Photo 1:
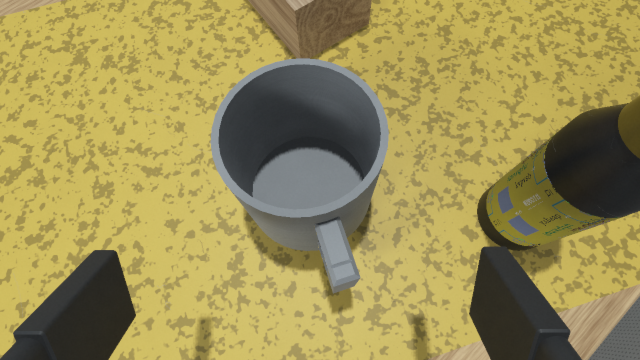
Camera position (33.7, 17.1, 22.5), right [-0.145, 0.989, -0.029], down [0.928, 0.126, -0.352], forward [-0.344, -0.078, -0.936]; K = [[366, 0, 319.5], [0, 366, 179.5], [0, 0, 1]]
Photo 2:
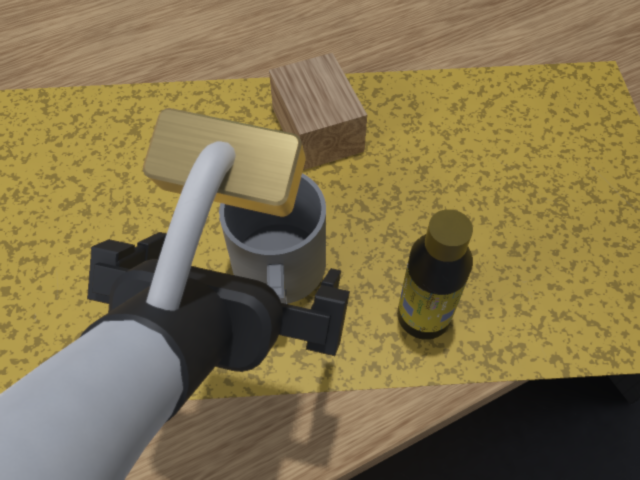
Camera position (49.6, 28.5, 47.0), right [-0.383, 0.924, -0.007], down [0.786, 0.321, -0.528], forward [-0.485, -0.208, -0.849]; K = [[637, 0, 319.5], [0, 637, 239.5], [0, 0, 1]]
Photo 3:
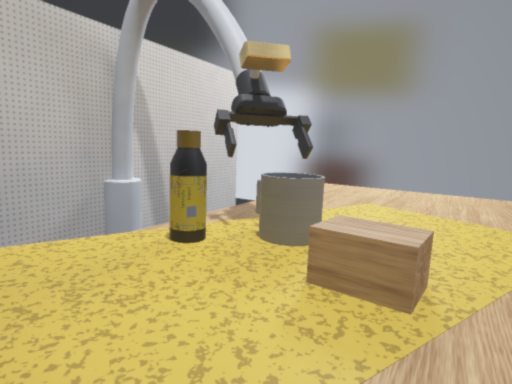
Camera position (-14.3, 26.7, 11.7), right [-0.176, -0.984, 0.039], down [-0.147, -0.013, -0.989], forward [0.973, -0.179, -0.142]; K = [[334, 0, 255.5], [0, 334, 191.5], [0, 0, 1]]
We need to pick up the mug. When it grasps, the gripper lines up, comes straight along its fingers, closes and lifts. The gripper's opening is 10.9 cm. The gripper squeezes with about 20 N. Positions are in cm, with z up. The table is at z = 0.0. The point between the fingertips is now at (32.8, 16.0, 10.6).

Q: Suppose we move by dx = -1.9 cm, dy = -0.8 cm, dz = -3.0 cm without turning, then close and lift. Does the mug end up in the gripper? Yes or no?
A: No

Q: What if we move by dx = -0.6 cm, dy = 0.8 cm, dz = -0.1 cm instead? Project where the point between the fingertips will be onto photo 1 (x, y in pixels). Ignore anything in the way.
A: (325, 269)

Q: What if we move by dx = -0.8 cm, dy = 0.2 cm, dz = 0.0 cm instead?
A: (308, 258)

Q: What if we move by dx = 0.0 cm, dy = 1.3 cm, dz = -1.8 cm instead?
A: (339, 291)
